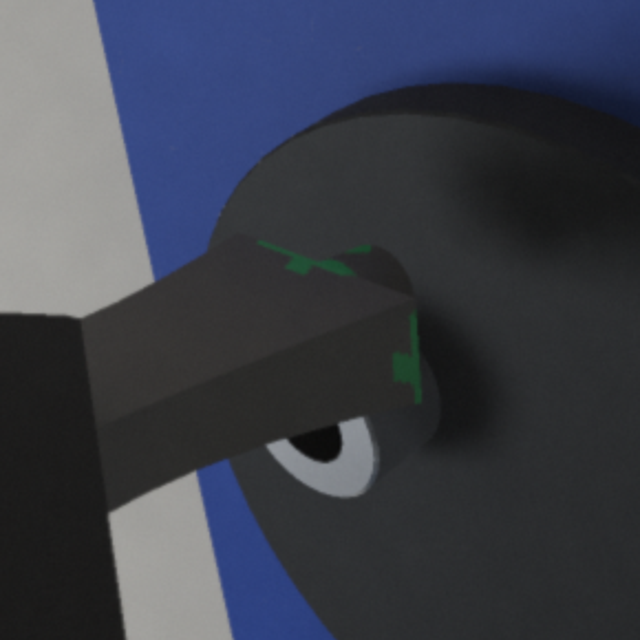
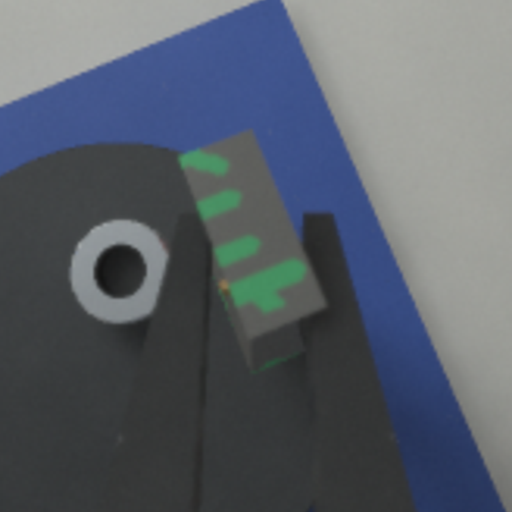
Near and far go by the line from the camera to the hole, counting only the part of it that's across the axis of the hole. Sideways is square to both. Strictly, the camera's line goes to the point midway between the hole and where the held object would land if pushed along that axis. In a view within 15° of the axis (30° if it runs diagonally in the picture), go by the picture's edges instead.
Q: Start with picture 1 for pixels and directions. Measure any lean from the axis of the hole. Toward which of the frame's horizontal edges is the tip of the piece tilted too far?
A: Toward the bottom edge

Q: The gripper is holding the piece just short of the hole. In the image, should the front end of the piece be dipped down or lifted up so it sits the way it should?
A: up

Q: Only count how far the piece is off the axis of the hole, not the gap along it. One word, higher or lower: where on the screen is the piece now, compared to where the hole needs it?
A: higher

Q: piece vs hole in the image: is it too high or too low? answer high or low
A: high

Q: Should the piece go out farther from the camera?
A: Yes

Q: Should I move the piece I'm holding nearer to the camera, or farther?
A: I should move it farther.

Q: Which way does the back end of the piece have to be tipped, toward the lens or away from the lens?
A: Toward the lens
